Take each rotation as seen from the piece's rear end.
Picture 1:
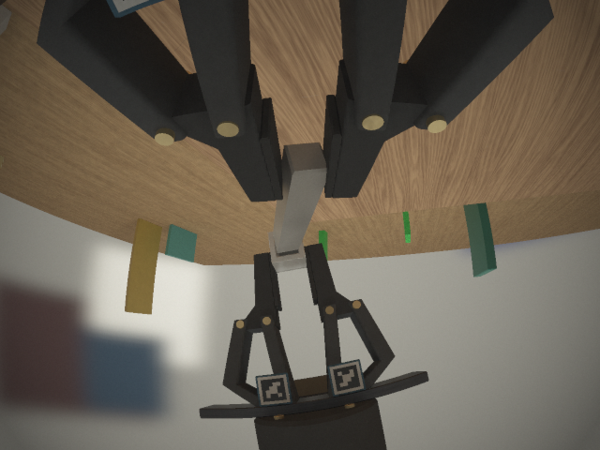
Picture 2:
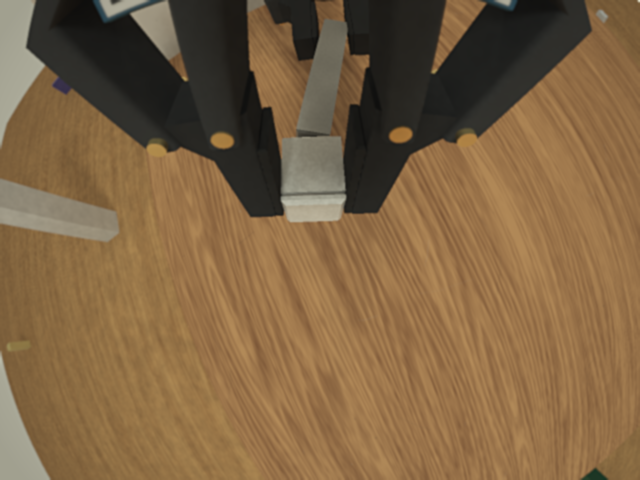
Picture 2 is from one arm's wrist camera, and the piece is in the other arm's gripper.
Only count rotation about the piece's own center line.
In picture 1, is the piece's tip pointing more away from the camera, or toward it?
away
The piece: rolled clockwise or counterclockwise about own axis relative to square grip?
counterclockwise
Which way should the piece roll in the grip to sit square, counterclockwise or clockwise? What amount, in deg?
clockwise, 11.9°
